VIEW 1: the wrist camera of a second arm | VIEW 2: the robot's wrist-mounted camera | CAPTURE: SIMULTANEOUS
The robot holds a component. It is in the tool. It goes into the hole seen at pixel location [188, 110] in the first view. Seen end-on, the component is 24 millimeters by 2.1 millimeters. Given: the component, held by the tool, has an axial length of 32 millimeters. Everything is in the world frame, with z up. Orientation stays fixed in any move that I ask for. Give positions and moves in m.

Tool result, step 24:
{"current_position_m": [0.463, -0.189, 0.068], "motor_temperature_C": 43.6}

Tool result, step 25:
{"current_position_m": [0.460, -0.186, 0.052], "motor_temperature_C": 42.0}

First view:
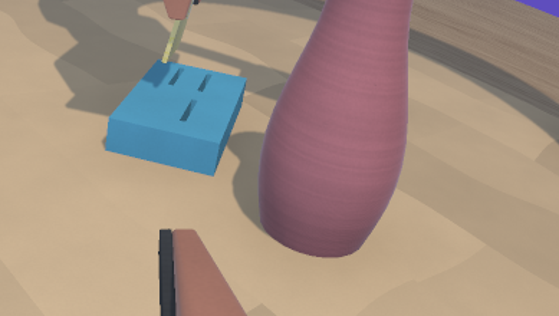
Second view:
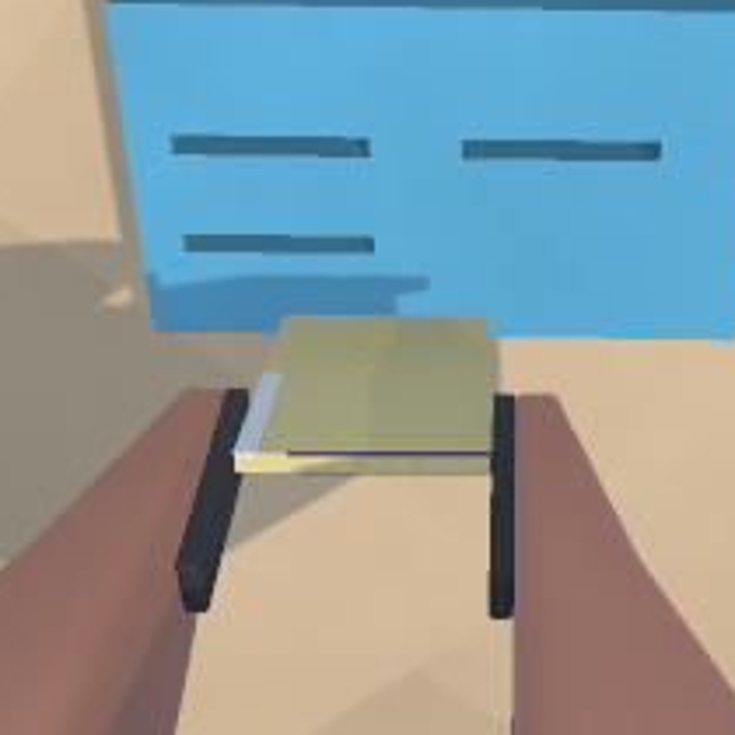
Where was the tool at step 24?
[0.463, -0.189, 0.068]
